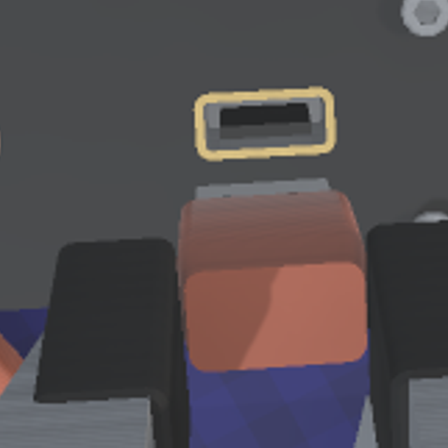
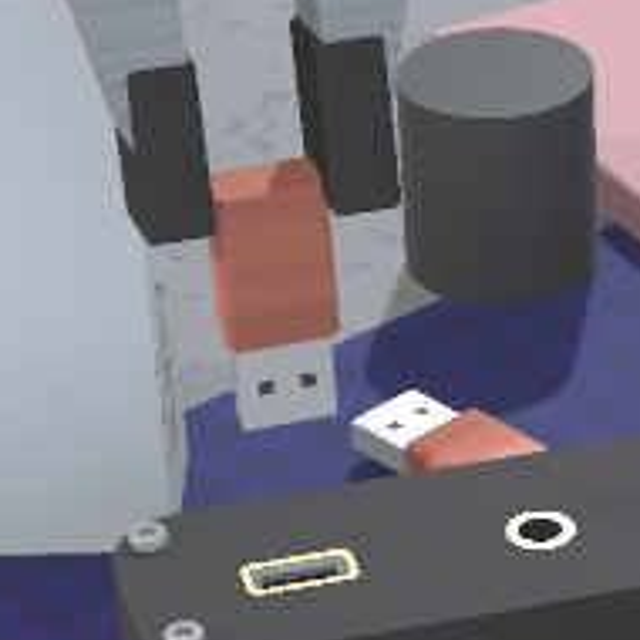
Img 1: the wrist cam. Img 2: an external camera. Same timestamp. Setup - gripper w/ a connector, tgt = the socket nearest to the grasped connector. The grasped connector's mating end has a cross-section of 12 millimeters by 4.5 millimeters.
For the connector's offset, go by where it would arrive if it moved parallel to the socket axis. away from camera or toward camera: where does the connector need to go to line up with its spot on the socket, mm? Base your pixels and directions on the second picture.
toward camera, 3.5 mm
